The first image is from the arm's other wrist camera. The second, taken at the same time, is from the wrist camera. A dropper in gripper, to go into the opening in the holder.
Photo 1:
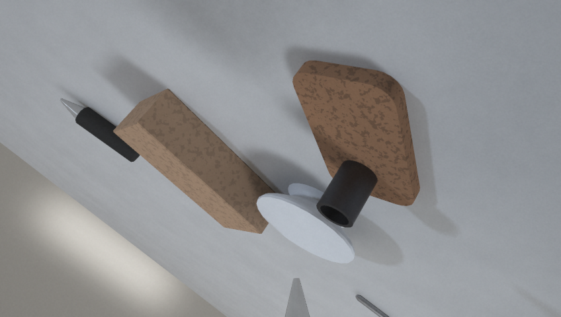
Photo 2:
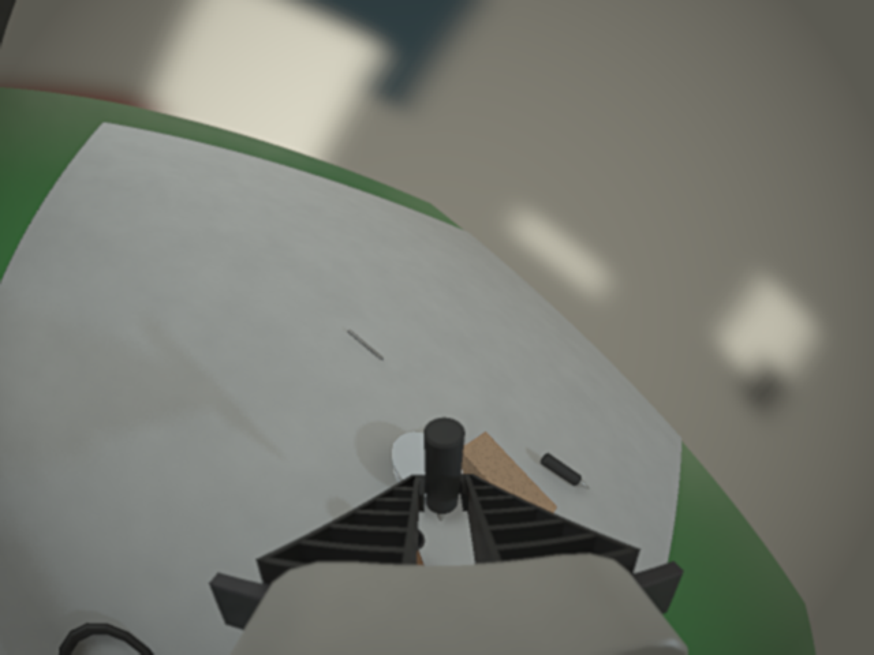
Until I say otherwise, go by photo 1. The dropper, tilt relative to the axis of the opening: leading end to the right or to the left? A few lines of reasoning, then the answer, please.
Leading end at [296, 278]
10 mm back along its center line: [297, 309]
If it were straight, that would be at [280, 305]
The difference has a component of 16.3 px to the right
At about 3.15 px/mm, that's 16.3 / 3.15 = 5.2 mm
Its tail end leans asin(5.2 / 10) = 31° that way, so its leading end points to the left
=> left

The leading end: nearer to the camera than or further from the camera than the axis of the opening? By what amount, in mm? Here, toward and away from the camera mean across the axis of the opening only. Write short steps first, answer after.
Photo 1: leading end at [296, 278], opening at [334, 215]
Photo 2: leading end at [441, 519], opening at [413, 537]
Let g be the gap along the axis, d the offset away from photo 1's camera, and s the offset to the right in photo 1
s ≈ -0.1 mm
In photo 1 it looks 24.6 mm out along the axis: 0.93 g + 0.36 d = 24.6
In photo 2 it looks 0.9 mm across the axis (down is positive): -0.61 d - 0.79 s = 0.9
Solving: g = 27.0 mm, d = -1.3 mm
=> nearer, 1.3 mm

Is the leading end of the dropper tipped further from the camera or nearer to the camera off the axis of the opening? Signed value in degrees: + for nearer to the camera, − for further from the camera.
-7

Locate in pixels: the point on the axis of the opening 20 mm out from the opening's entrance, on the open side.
[306, 262]

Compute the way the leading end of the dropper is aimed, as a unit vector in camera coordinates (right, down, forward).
[0.00, -0.86, 0.52]

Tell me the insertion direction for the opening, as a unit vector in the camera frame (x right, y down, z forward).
[0.52, -0.75, 0.40]

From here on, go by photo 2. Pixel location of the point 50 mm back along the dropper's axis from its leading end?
[443, 459]

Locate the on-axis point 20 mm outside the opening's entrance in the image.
[433, 522]

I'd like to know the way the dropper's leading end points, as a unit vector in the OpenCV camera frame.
[0.01, 0.85, 0.52]

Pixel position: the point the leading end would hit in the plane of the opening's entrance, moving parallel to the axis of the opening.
[413, 540]

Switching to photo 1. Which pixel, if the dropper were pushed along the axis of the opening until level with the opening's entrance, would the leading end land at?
[334, 213]

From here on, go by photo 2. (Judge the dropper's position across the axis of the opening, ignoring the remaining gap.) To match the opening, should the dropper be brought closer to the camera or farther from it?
Farther

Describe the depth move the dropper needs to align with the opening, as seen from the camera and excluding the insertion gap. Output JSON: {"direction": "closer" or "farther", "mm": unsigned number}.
{"direction": "farther", "mm": 1.1}
